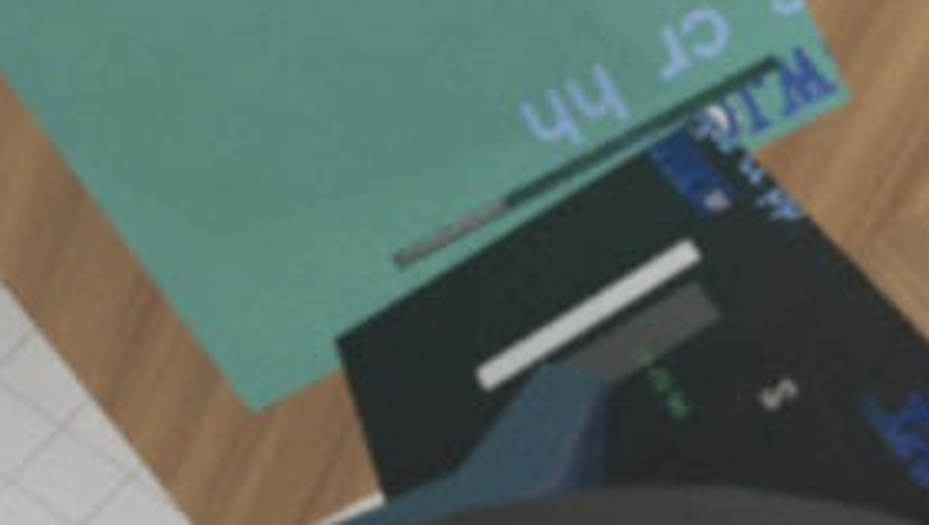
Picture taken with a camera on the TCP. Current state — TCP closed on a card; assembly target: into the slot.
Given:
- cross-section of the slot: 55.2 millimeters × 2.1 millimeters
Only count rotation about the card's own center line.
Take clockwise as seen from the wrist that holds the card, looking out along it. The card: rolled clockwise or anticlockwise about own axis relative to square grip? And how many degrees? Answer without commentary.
28° anticlockwise
